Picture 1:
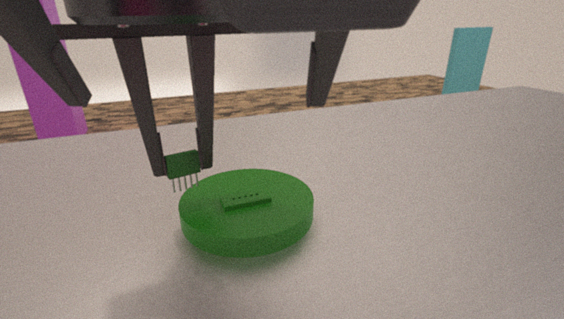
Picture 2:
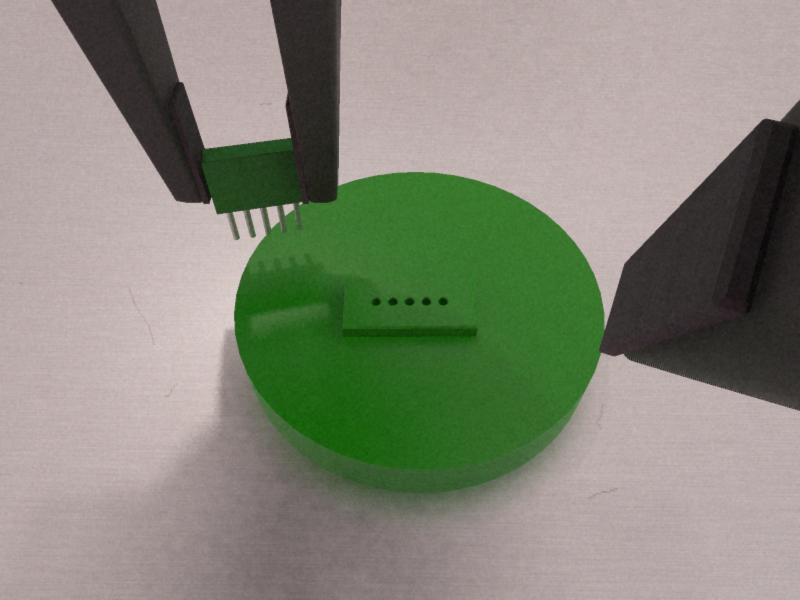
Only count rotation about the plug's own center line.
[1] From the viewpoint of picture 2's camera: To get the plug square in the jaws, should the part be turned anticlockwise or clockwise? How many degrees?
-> 13° clockwise

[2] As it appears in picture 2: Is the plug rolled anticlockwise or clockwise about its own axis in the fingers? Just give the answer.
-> Anticlockwise

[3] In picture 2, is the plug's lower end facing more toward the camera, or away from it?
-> Away

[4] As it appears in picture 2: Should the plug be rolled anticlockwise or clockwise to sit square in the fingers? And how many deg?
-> 13° clockwise
